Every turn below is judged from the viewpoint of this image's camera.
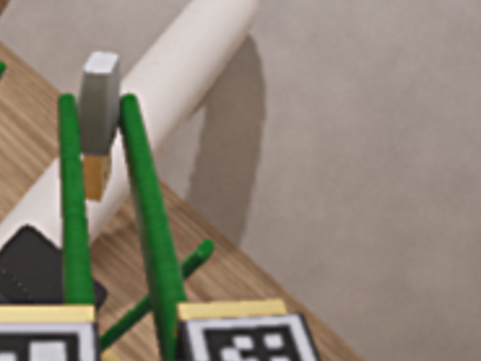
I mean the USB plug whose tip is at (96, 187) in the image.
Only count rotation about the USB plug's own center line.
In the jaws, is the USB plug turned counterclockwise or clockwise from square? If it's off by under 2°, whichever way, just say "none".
Clockwise
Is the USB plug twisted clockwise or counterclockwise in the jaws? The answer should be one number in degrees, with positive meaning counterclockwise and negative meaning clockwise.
-16
